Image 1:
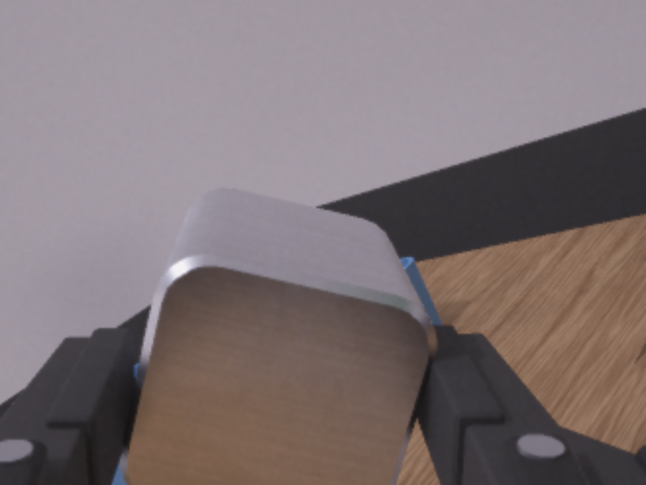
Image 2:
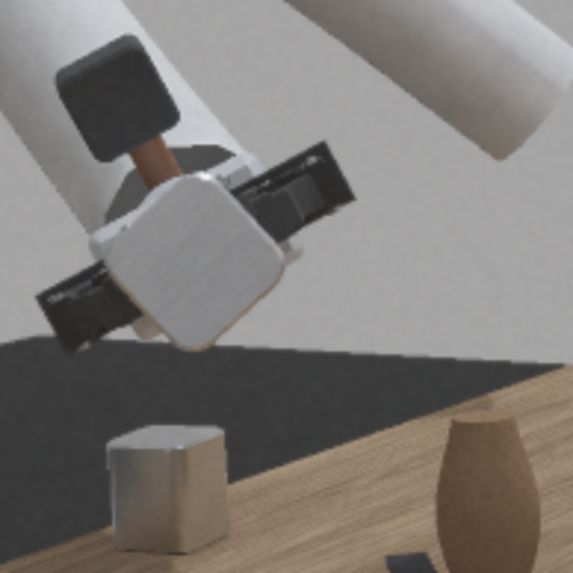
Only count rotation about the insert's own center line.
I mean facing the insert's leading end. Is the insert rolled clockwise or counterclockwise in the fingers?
Counterclockwise
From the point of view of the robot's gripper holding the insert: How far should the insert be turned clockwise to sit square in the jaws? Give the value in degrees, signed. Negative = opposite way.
-14.1
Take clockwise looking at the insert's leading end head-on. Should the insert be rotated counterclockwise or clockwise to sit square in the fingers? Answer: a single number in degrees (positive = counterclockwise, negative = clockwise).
-14.1
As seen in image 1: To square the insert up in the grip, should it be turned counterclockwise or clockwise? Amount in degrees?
Counterclockwise, 14.1°
